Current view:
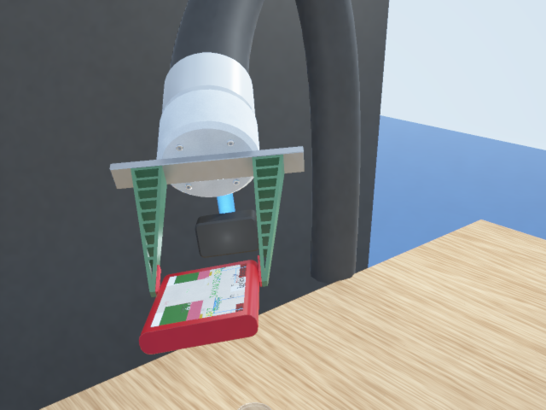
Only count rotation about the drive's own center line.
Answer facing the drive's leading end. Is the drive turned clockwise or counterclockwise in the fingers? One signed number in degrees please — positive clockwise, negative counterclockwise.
-6
